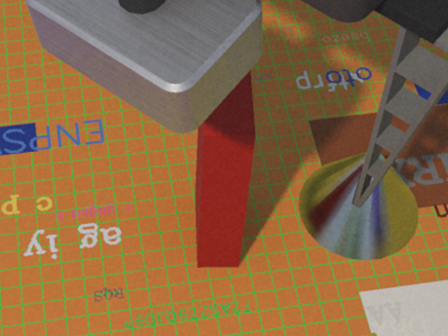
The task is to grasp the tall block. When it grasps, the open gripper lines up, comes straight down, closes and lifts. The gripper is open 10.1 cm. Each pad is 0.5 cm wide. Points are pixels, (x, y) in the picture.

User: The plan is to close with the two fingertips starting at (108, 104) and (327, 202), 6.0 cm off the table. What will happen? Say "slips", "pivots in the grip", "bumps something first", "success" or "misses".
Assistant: success
